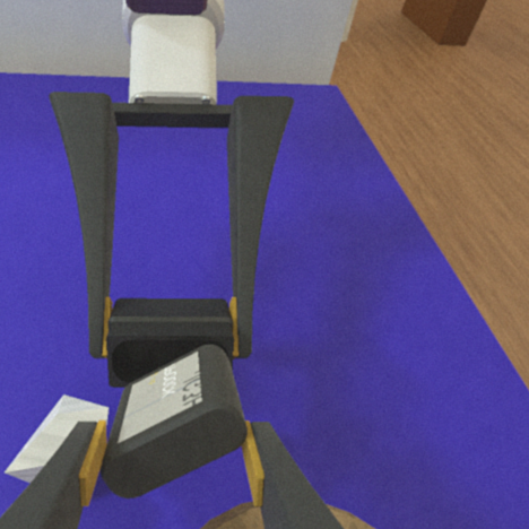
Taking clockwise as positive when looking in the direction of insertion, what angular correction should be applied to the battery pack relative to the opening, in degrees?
29°
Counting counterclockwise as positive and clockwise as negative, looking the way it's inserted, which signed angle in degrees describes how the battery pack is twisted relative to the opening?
29°
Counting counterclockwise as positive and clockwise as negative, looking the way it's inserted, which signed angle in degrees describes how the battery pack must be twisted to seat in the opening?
-29°
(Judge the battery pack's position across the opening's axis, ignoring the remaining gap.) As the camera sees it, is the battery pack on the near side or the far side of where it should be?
the far side
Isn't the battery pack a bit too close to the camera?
No
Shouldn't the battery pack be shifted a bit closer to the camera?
Yes
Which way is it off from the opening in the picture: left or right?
Right
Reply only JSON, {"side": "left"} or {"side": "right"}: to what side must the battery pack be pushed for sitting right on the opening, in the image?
{"side": "left"}
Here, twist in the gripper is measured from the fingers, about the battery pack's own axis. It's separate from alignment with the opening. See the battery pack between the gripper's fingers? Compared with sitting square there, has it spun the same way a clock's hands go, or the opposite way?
It has spun the opposite way to a clock's hands, by 29°.
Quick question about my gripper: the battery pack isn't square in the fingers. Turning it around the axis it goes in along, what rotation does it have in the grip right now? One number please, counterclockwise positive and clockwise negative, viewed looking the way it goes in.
29°
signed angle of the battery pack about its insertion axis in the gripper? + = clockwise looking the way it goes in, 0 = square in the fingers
-29°
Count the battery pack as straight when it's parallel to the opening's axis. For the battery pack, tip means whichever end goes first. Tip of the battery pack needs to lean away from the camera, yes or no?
No
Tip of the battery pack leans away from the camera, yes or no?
Yes
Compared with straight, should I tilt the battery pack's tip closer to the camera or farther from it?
Closer to the camera.
